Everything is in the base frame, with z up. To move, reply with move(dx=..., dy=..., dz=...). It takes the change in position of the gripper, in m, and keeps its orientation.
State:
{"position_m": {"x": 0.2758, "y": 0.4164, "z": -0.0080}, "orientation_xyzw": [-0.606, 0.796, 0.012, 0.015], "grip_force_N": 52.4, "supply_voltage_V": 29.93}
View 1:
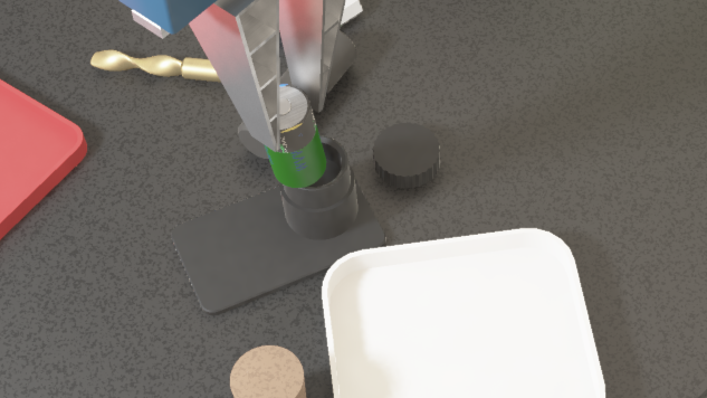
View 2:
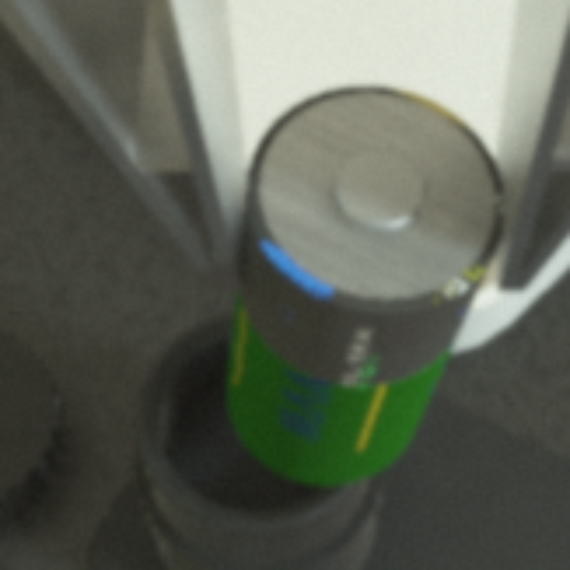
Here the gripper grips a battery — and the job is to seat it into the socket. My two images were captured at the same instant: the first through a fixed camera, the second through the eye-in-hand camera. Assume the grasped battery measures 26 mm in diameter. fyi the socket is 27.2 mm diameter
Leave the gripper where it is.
move(dx=0.0000, dy=0.0000, dz=0.0000)
